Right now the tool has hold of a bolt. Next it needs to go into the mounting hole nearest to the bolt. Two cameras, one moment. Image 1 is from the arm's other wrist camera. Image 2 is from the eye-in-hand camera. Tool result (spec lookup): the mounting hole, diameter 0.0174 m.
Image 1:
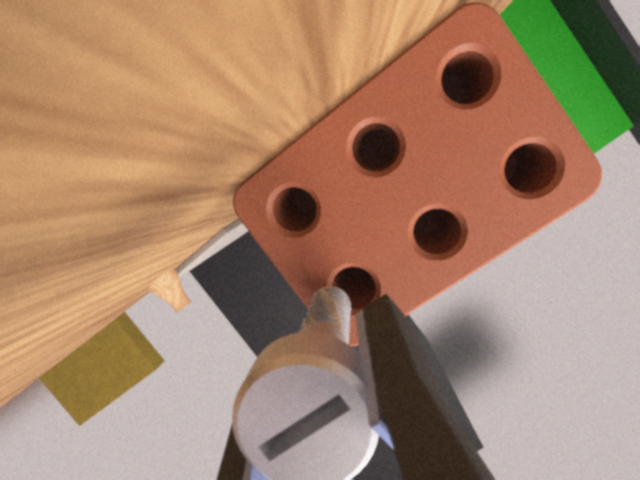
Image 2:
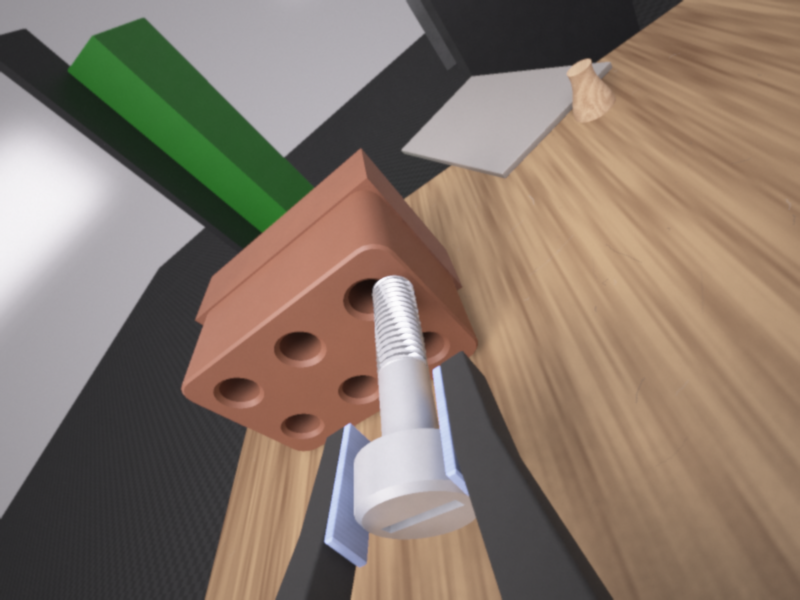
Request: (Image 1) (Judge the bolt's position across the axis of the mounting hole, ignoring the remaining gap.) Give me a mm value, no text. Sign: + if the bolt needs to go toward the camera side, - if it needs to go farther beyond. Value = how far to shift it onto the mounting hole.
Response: 7.7

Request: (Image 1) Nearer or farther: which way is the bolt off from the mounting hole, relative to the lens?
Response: Farther

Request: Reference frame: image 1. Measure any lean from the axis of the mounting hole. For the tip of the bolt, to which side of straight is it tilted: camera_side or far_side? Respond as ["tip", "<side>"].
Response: ["tip", "far_side"]

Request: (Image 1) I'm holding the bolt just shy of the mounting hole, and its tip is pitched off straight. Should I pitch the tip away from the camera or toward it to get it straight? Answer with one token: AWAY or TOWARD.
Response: TOWARD

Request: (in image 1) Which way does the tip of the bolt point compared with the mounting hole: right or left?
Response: Left

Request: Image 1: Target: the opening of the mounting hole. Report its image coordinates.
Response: (353, 289)

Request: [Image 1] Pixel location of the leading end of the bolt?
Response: (330, 305)

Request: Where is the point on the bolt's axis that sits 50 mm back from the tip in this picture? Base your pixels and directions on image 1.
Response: (318, 361)

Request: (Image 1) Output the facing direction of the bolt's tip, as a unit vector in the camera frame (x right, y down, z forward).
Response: [0.09, -0.16, 0.98]

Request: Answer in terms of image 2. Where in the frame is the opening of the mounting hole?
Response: (370, 300)

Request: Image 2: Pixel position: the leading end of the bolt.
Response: (393, 291)

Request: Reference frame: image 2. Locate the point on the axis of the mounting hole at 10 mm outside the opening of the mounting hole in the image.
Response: (373, 316)

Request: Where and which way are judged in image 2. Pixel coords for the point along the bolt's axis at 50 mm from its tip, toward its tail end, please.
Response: (407, 403)

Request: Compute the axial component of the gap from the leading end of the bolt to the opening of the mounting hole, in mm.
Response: 2.9 mm

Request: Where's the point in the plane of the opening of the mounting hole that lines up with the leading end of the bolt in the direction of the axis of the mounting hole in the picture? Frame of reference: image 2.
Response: (392, 286)

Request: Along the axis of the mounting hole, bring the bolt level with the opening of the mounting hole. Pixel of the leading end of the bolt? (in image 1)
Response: (331, 302)

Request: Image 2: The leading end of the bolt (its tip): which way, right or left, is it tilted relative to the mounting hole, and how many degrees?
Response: Right, 3°

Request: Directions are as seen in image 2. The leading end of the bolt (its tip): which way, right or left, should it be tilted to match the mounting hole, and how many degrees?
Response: Left, 3°

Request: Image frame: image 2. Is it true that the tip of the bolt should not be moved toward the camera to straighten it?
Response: Yes

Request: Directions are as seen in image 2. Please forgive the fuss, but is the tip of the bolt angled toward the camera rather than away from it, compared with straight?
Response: Yes

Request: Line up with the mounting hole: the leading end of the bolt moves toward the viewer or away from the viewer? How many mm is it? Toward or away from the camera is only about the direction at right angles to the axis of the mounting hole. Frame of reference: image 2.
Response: away, 4.9 mm
